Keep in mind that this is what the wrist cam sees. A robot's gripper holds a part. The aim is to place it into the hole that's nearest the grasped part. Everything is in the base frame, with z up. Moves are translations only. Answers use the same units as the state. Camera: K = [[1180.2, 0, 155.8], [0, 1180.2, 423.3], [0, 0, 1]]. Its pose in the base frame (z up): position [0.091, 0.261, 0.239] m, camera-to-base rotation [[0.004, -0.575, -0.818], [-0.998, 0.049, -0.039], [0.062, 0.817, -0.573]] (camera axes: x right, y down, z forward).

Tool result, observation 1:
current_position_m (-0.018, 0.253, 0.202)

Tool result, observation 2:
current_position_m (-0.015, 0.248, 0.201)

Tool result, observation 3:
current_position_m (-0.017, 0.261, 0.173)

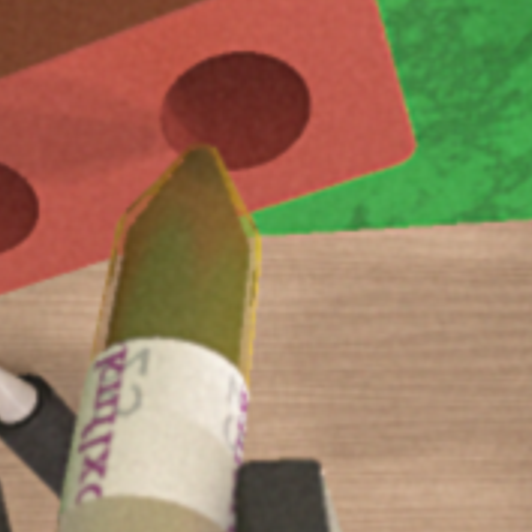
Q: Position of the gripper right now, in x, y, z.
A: (-0.017, 0.261, 0.173)
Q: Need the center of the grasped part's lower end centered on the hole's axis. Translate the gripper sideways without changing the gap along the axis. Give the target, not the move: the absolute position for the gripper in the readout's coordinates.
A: (-0.014, 0.256, 0.173)
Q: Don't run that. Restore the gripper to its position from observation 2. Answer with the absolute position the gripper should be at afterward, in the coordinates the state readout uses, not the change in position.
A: (-0.015, 0.248, 0.201)
